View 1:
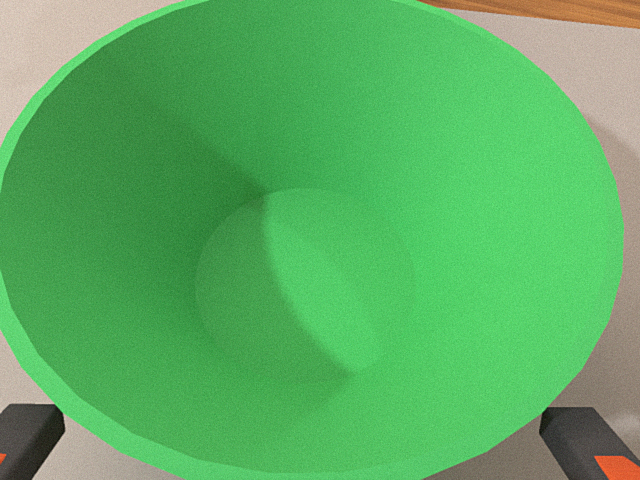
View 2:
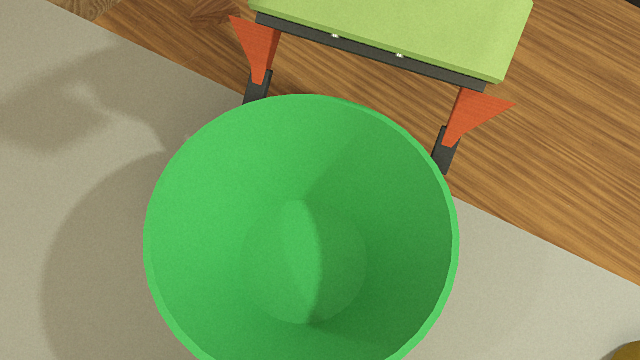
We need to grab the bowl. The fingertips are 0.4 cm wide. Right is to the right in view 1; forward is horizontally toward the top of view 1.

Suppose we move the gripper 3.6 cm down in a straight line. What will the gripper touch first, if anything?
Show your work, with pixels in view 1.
Path of the gripper's tip: (305, 419) to (304, 452)
Height above the table: 4.9 cm to 1.3 cm
Nothing is in the way.
Answer: Nothing
